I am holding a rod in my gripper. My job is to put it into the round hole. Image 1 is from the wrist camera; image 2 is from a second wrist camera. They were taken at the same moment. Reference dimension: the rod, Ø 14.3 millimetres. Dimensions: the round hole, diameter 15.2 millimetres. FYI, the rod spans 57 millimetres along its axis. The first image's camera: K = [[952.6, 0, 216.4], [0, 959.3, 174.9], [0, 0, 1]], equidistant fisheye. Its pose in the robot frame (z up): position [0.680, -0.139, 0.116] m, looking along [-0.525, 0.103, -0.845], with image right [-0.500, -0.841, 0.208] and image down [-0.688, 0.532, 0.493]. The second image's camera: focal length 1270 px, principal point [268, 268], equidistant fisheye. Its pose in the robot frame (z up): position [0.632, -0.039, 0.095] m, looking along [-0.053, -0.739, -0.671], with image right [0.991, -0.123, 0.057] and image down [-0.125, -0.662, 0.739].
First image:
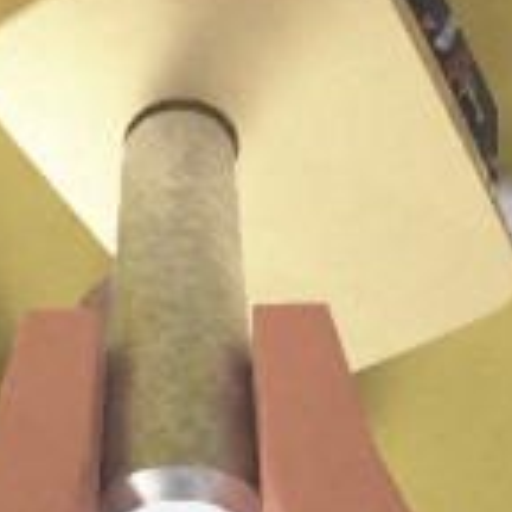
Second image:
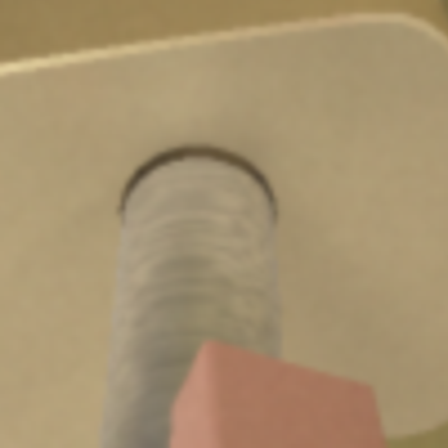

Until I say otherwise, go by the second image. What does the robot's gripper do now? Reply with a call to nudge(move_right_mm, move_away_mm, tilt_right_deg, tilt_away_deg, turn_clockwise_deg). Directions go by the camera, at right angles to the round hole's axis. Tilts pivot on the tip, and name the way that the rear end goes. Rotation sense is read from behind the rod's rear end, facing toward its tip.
nudge(-0.1, 0.3, 0, 0, 0)
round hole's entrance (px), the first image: [180, 147]
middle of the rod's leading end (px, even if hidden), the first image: [178, 148]
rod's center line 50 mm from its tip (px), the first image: [179, 468]
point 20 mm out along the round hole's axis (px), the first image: [180, 249]
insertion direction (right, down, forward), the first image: [-0.03, -0.59, 0.80]
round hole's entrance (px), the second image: [198, 213]
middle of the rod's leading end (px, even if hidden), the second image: [198, 212]
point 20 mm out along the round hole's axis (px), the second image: [194, 344]
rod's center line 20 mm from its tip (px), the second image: [196, 345]
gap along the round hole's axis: 0.2 mm
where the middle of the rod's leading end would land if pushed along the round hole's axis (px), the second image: [198, 210]
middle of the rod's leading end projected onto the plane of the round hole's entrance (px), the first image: [178, 148]
